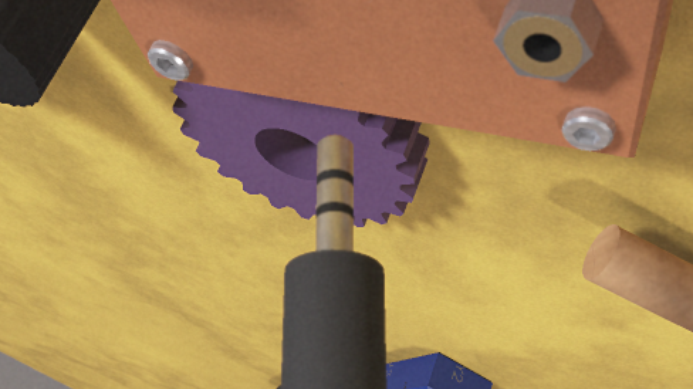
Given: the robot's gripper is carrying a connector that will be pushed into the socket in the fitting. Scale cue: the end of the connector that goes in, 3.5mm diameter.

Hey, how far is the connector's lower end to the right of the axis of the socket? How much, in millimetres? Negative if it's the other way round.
-15
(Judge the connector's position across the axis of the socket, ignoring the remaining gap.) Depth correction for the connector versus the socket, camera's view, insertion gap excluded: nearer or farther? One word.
nearer
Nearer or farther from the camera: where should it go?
nearer
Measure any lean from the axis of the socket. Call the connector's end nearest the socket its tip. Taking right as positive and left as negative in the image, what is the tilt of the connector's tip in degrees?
-19.5°
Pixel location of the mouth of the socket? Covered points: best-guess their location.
(542, 47)
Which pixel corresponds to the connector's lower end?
(335, 141)
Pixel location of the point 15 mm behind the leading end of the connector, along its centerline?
(334, 282)
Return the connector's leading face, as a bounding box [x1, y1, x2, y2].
[322, 134, 347, 149]
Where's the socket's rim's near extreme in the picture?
(549, 34)
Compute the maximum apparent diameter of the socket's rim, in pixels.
40
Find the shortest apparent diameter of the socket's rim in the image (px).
29
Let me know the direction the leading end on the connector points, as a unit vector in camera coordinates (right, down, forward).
[-0.02, -0.93, 0.36]
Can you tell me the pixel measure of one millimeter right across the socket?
10.5
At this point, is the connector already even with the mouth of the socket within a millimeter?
No
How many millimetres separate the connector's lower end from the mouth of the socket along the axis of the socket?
13 mm
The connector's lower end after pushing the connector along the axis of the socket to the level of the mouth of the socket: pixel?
(378, 40)
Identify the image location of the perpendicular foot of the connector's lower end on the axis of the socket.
(505, 158)
